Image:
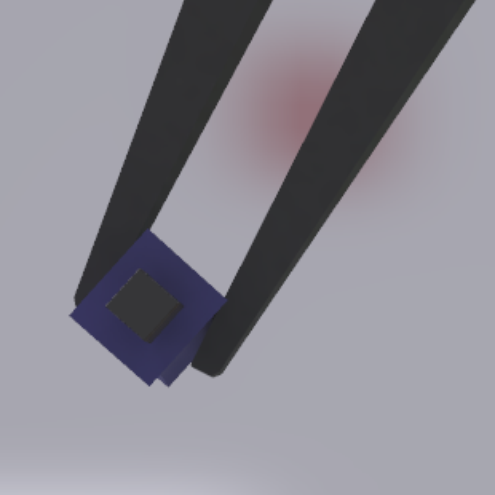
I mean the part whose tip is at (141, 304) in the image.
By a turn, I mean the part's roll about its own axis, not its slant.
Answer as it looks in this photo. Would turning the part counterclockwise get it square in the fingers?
yes
